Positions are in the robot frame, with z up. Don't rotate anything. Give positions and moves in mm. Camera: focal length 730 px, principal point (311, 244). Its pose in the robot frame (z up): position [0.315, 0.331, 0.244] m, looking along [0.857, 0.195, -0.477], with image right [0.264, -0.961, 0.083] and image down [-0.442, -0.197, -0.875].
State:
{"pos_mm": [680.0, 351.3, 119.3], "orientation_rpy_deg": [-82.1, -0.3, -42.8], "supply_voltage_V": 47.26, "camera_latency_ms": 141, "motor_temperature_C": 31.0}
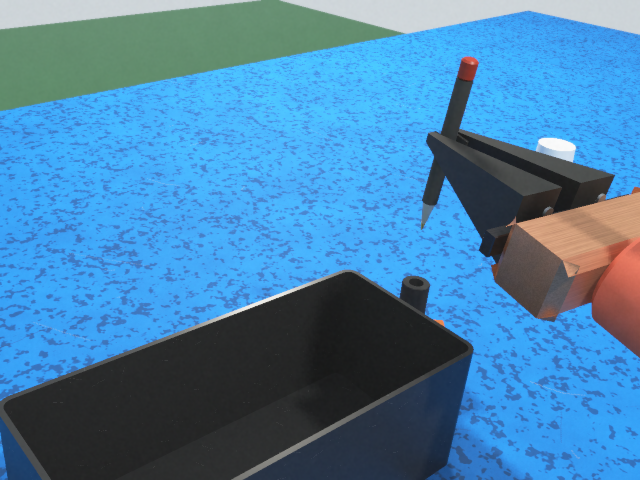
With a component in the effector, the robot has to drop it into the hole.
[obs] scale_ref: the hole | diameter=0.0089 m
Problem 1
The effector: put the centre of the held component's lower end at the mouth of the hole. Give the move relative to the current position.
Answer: [12.8, -1.6, -41.6]
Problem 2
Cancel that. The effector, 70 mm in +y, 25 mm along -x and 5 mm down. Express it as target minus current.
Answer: [-25.0, 70.0, -5.0]
